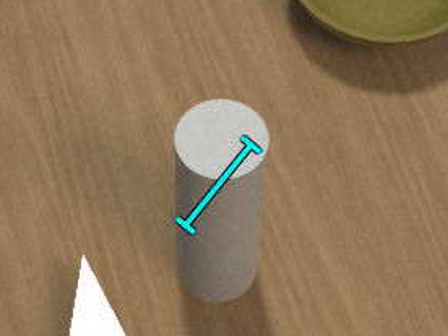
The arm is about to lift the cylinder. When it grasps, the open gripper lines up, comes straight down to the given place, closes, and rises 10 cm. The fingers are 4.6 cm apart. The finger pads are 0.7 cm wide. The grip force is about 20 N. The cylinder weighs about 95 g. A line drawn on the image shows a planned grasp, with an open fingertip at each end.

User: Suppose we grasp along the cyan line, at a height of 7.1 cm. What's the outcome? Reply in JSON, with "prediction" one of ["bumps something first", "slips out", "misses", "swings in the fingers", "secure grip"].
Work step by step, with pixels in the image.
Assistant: Open fingertips: (185, 225) and (250, 144)
Way in: clear.
The fingers overlap it by 3.5 cm from their tips.
Width at the pads: 3.5 cm
Once gripped, the pads press on it head-on.
Weight: about 95 g
Center of mass: (218, 207), 0.1 cm horizontally from the middle of where it's gripped
The pads can hold that.
Answer: {"prediction": "secure grip"}
